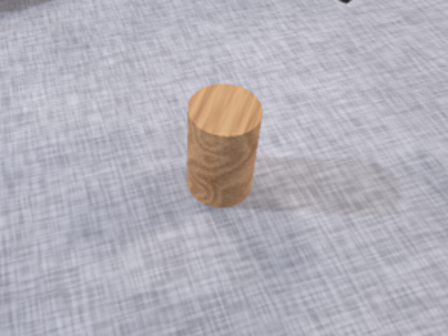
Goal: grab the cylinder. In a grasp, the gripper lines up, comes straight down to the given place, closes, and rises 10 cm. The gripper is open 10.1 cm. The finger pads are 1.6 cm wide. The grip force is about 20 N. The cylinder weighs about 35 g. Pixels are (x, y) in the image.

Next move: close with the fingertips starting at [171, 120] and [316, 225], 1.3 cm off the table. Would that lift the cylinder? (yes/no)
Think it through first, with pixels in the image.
Way in: clear.
The fingers overlap it by 4.4 cm from their tips.
Width at the pads: 3.5 cm
Once gripped, the pads press on it head-on.
Weight: about 35 g
Center of mass: [221, 147], 0.6 cm horizontally from the middle of where it's gripped
The pads can hold that.
Answer: yes
